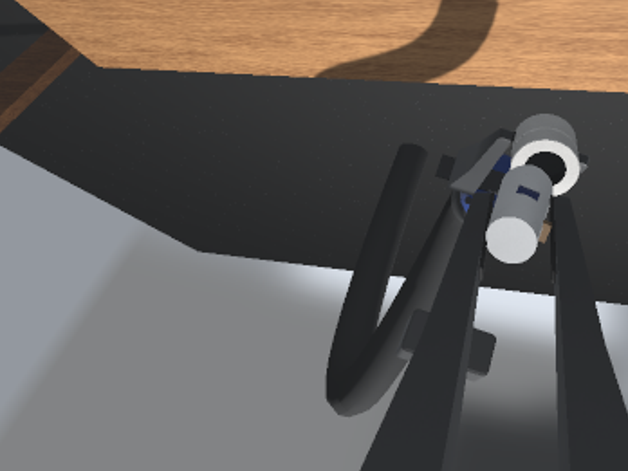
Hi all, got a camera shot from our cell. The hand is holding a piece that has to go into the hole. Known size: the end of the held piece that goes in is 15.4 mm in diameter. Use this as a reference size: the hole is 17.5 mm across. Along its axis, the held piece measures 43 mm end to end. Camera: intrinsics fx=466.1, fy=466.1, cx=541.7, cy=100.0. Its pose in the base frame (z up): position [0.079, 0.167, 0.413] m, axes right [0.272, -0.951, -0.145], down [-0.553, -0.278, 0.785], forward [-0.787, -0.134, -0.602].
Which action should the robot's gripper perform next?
Swing the piece's rear end 6 degrees right and 10 degrees farther from the camera, pivoting on its leading end. Shift the piece 6.2 mm right and 1.6 mm farther from the camera. Then slide it straight in.

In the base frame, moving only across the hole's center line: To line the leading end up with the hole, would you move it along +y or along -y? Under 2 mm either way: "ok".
-y

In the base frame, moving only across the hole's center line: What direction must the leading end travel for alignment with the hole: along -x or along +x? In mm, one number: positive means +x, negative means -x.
0.3

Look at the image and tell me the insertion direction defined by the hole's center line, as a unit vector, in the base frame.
[-0.48, 0.00, -0.88]

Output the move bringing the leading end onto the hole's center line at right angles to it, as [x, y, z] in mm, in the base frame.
[0.3, -6.3, -0.2]

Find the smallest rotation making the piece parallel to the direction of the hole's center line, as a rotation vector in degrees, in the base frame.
[8, -8, -4]
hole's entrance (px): [545, 169]
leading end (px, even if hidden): [529, 181]
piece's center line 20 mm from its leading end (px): [522, 205]
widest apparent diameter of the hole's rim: 42 px
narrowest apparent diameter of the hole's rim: 36 px
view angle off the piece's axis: 26 degrees
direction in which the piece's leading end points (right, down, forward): [0.11, -0.25, 0.96]
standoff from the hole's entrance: 10.7 mm
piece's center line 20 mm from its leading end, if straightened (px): [528, 214]
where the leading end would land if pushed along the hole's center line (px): [530, 166]
